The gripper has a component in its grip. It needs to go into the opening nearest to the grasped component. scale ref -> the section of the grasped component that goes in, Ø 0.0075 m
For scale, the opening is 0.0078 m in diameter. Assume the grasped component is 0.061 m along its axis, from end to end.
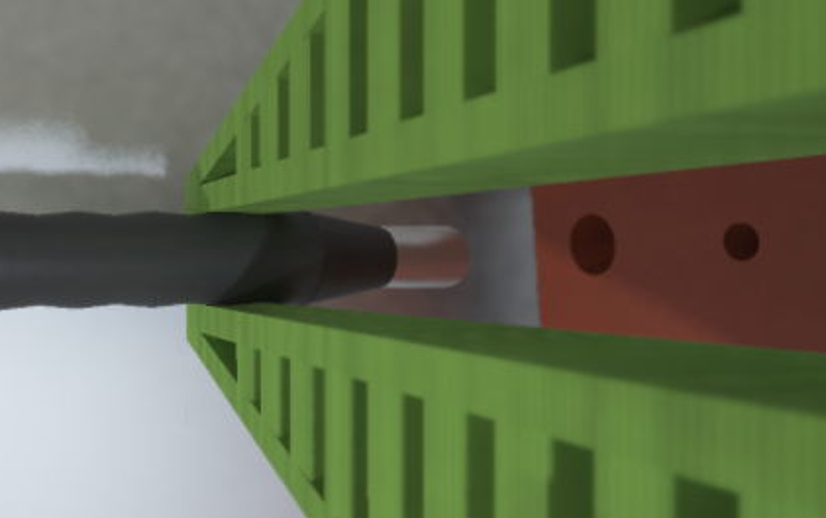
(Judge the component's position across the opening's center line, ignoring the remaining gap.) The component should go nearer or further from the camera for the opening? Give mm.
Further, 1.8 mm.
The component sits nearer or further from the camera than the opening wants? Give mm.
Nearer, 1.8 mm.
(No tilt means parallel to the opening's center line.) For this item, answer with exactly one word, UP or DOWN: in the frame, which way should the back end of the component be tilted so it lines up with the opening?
DOWN
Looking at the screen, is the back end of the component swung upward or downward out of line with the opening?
upward
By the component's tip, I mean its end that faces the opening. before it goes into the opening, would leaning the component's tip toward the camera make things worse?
no
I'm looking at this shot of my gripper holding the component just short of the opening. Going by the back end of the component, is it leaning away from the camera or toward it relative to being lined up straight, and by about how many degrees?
Toward the camera, 10°
